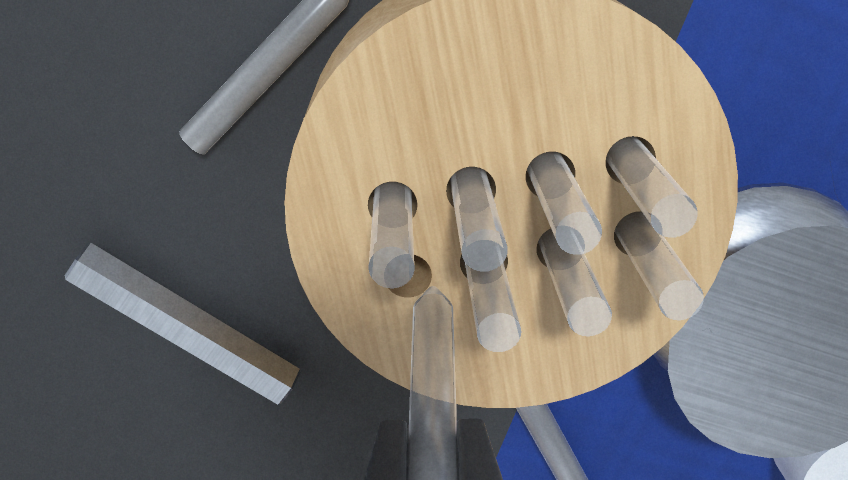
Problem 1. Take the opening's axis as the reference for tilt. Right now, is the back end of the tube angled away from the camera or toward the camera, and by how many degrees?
Away from the camera, 8 degrees

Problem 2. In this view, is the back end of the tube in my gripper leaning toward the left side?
Yes

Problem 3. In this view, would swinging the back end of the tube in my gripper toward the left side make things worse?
Yes

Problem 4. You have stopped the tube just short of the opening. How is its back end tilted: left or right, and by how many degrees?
Left, 2°

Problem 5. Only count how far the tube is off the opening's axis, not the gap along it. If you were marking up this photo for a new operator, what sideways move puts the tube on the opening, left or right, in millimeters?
Left, 5.1 mm
